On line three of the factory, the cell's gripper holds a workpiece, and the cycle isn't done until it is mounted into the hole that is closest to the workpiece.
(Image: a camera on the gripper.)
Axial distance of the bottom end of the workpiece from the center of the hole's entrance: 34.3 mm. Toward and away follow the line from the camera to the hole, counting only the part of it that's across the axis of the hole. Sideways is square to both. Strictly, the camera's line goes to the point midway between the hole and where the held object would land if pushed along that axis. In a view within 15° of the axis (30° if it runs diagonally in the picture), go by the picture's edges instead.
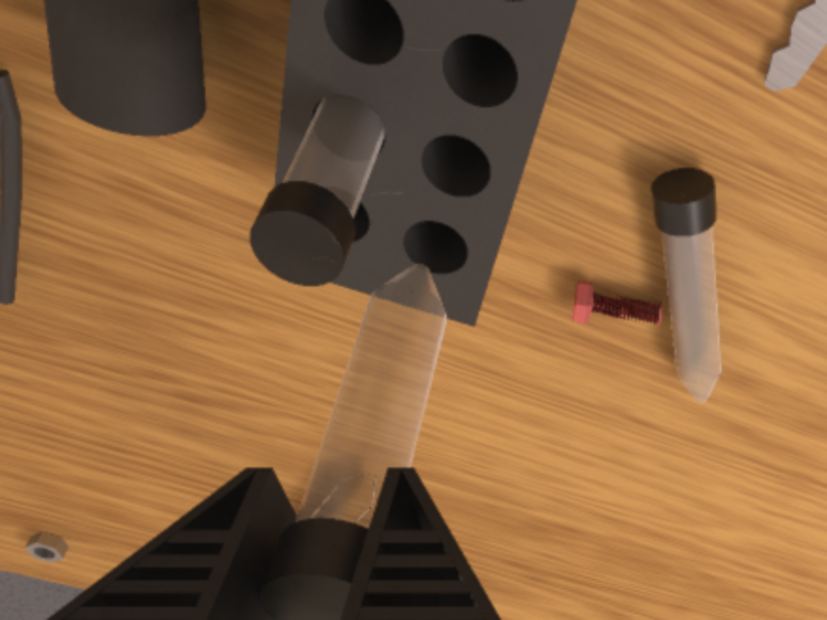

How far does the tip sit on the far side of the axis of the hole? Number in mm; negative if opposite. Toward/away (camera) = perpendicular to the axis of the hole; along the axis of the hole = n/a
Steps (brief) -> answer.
Tip at (420,271), hole at (456,166)
Gap along the axis ≈ 34.3 mm
Pushed straight in, it lands at (453,154)
Its miss has a component of 10.5 px nearer to the camera
Scale that way ≈ 4.74 px/mm
Offset = 10.5 / 4.74 = 2.2 mm
So: -2.2
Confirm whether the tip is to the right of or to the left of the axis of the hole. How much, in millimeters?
1.1 mm left
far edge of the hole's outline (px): (448,194)
